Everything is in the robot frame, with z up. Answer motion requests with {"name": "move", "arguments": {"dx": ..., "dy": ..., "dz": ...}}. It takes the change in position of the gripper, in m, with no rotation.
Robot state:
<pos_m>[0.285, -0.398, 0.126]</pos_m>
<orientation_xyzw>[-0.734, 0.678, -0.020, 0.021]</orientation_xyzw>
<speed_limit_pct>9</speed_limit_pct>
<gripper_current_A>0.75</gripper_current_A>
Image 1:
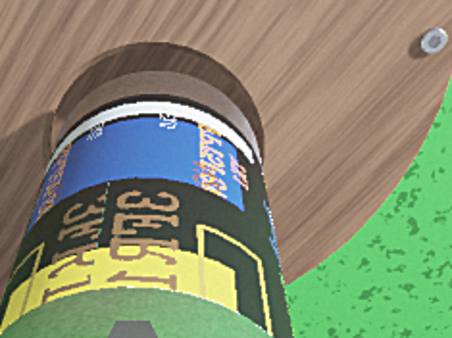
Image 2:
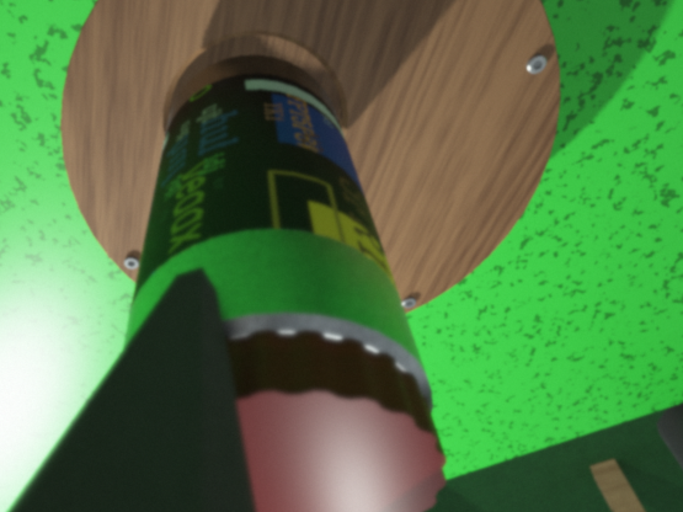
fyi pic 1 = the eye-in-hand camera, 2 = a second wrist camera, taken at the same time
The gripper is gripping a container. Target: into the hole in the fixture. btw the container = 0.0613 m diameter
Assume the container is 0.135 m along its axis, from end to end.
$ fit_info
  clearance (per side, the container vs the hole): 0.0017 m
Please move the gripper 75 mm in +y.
{"name": "move", "arguments": {"dx": 0.000, "dy": 0.075, "dz": 0.000}}
